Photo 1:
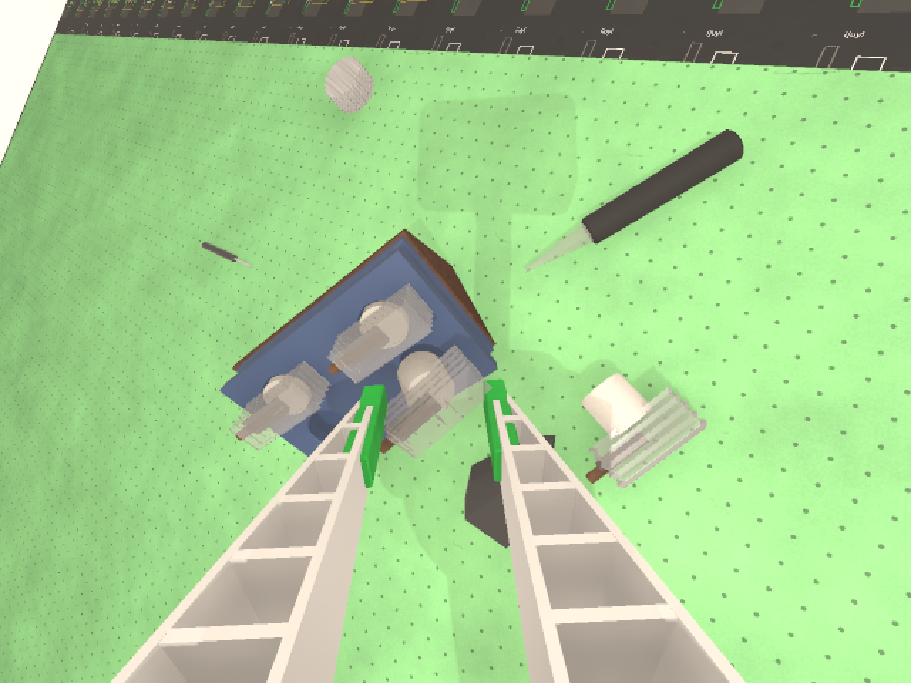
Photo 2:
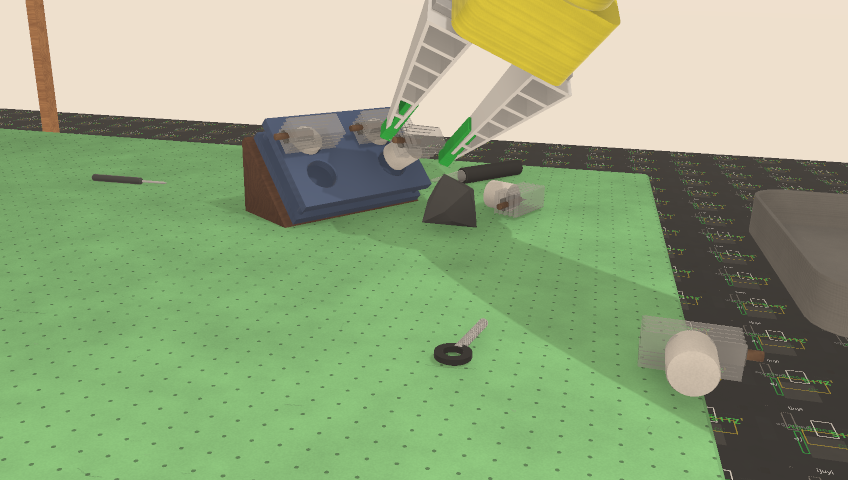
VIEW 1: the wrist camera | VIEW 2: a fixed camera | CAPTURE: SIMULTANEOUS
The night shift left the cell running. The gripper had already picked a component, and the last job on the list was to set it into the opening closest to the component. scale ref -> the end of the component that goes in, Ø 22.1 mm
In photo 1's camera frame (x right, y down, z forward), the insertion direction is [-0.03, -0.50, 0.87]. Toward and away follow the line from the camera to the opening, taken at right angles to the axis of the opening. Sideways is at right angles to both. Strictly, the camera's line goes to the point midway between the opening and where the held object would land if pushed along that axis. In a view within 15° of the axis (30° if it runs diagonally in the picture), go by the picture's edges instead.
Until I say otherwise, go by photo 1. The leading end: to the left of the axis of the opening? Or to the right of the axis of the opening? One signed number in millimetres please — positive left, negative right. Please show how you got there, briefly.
Leading end at [419, 370], opening at [423, 365]
Gap along the axis ≈ 4.6 mm
Pushed straight in, it lands at [419, 365]
Its miss has a component of 4.0 px left
Scale that way ≈ 2.03 px/mm
Offset = 4.0 / 2.03 = 2.0 mm
=> 2.0
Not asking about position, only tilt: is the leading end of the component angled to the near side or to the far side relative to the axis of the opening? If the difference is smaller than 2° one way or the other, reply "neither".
Far side
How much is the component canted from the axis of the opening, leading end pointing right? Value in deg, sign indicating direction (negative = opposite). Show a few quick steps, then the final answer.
Leading end at [419, 370]
30 mm back along its center line: [437, 404]
If it were straight, that would be at [415, 411]
The difference has a component of 20.7 px right
At about 2.4 px/mm, that's 20.7 / 2.4 = 8.6 mm
Its tail end leans asin(8.6 / 30) = 17° that way, so its leading end points left
=> -17
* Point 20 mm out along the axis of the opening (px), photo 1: [422, 390]
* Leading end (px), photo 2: [392, 158]
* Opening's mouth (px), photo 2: [392, 162]
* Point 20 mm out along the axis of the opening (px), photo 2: [404, 148]
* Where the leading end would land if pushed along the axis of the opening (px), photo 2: [390, 161]
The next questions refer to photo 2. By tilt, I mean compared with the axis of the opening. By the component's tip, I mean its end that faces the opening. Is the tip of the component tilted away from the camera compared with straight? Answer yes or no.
no
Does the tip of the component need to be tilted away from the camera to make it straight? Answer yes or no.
yes
